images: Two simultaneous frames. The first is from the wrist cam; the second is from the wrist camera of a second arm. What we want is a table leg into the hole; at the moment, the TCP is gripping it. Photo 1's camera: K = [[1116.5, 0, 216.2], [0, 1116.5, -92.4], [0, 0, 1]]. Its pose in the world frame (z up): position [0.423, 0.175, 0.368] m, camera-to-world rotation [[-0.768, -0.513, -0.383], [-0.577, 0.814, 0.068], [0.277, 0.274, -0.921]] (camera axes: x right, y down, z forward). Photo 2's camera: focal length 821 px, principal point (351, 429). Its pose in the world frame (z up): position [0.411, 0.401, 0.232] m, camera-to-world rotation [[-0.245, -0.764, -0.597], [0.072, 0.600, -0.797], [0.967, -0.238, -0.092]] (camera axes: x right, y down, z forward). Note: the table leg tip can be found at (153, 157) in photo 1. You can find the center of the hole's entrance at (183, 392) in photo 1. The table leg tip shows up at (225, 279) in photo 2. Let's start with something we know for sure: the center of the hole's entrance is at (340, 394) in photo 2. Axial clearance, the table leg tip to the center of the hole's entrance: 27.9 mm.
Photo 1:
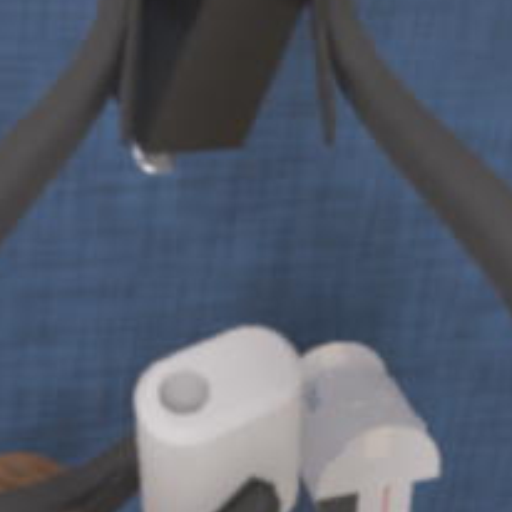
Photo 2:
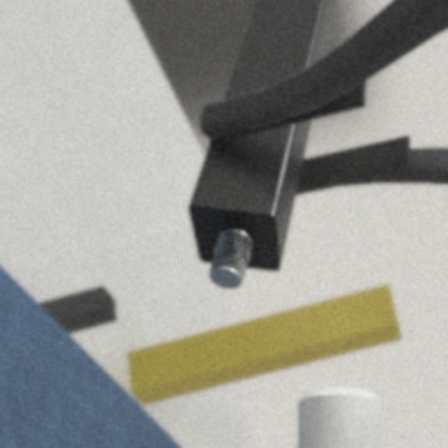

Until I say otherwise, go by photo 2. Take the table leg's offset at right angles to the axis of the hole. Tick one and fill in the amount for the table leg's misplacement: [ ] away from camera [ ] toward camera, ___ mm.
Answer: Away from camera, 8.6 mm

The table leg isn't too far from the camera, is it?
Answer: Yes, it is.

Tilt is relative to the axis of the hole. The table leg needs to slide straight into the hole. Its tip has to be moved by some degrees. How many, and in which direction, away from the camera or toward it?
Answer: 17 degrees, away from the camera.

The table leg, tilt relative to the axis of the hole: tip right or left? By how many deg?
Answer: 9° left
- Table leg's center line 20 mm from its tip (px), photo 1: (188, 72)
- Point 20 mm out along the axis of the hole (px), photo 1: (180, 311)
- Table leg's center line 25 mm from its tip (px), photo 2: (247, 197)
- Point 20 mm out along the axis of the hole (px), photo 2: (341, 304)
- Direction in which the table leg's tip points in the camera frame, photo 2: [-0.14, 0.87, -0.46]
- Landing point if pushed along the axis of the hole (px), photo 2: (221, 399)
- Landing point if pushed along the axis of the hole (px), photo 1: (160, 268)
